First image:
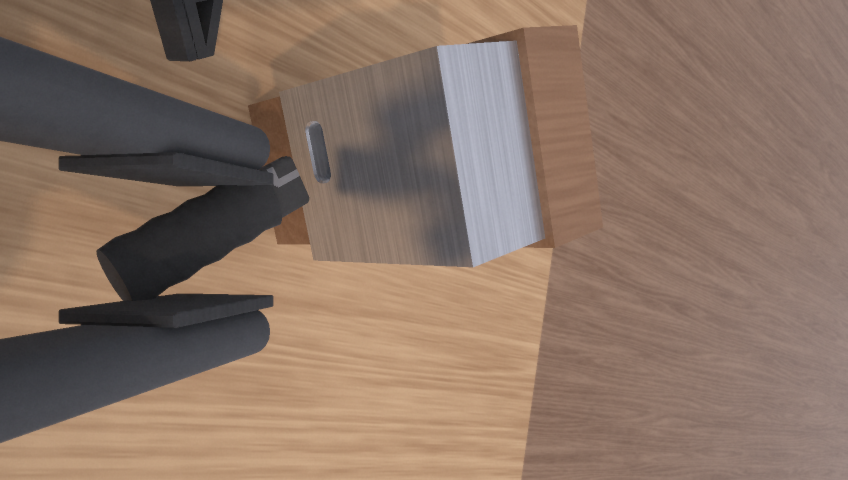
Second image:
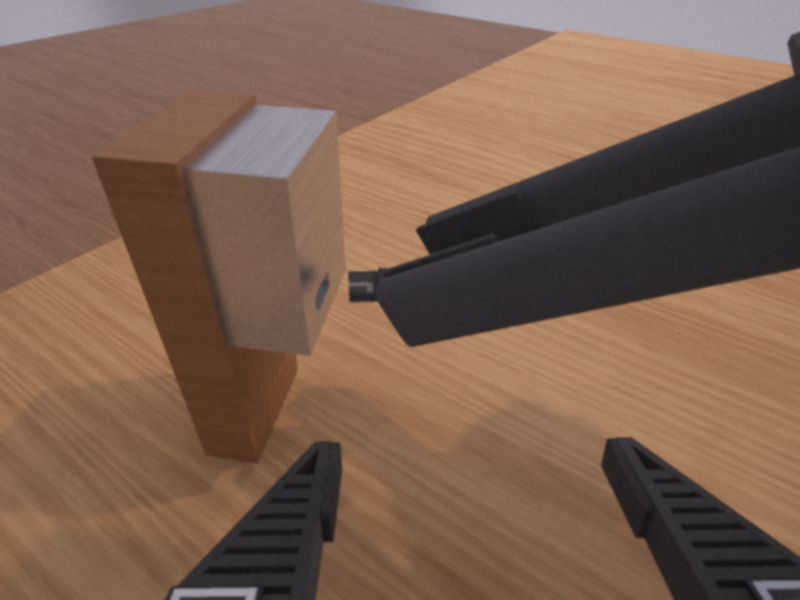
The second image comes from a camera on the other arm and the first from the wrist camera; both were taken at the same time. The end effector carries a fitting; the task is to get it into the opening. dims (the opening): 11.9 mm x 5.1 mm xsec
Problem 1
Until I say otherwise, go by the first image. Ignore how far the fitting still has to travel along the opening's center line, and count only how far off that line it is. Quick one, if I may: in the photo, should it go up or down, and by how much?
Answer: Up, 4.4 mm
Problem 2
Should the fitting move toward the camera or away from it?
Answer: toward
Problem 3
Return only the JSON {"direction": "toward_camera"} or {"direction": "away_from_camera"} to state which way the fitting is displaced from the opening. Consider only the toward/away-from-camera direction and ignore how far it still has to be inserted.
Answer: {"direction": "away_from_camera"}
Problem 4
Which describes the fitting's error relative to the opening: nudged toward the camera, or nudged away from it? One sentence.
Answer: It's nudged away from the camera.
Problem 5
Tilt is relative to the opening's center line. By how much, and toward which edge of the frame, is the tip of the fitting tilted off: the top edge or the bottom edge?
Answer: 14.6° toward the top edge
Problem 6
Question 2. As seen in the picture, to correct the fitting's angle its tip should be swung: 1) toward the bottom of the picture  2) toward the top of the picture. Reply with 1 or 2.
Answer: 1
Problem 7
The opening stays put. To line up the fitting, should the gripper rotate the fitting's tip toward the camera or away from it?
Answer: Rotate the tip 1.9° away from the camera.
